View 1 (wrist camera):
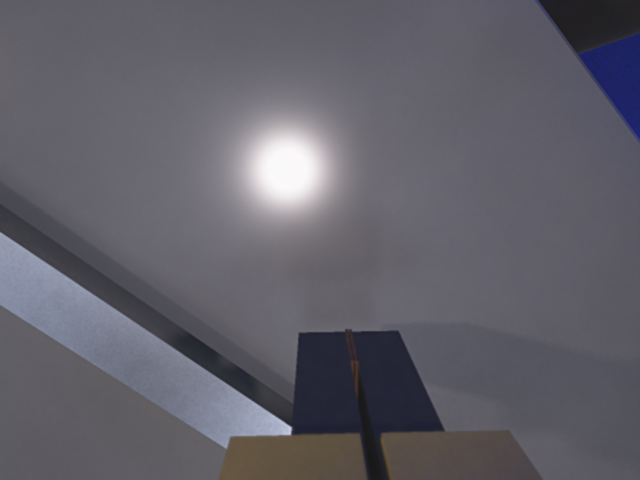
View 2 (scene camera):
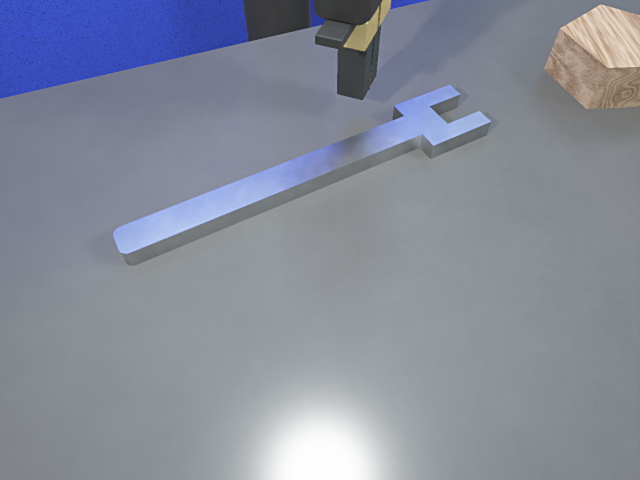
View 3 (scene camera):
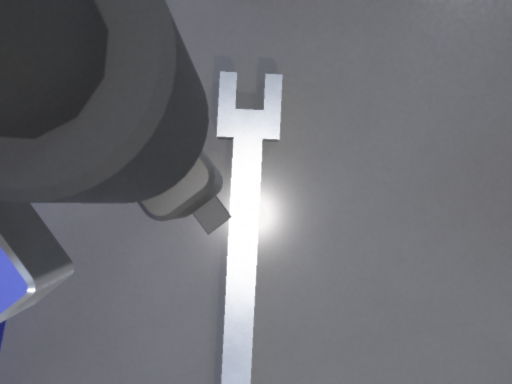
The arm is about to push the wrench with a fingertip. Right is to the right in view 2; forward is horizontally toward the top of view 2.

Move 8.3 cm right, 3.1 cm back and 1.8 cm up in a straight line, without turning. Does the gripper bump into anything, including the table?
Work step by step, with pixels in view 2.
Path of the gripper's tip: (356, 86) to (489, 92)
Height above the table: 2.0 cm to 3.8 cm
Nothing is in the way.
Answer: No
